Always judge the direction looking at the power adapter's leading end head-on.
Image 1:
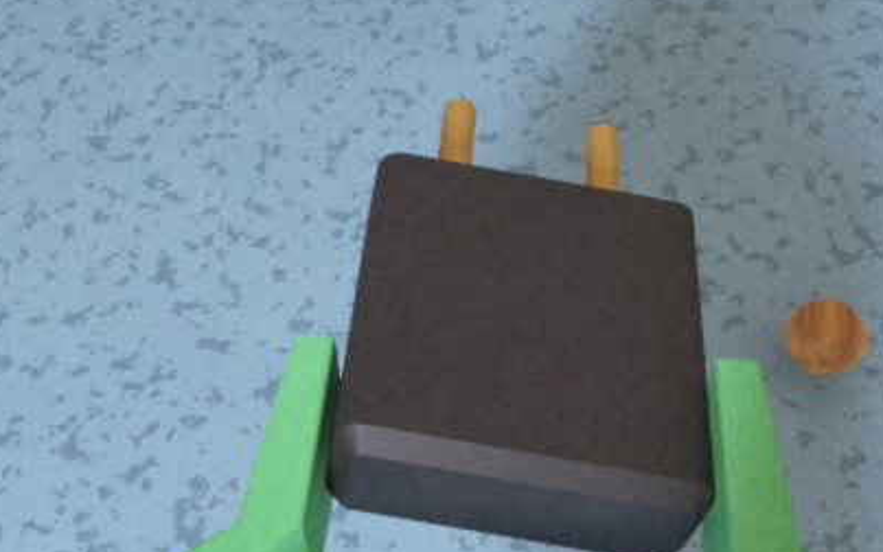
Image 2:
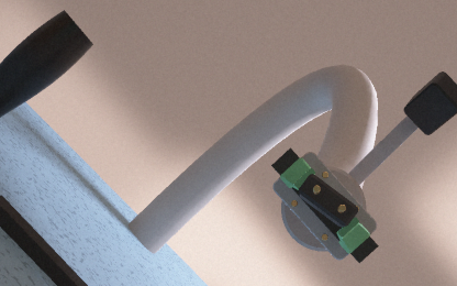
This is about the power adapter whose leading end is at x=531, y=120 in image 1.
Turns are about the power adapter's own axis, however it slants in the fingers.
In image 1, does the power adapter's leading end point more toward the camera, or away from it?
Away

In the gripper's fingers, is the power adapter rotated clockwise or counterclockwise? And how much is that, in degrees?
11.3° counterclockwise

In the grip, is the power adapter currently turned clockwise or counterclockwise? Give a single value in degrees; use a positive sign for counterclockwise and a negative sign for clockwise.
11.3
